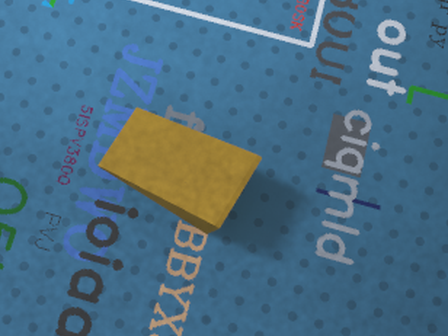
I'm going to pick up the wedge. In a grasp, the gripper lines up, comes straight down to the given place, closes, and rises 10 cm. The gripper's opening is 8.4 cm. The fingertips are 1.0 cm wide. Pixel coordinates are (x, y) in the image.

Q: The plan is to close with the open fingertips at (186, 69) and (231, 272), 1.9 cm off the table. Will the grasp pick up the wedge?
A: No.
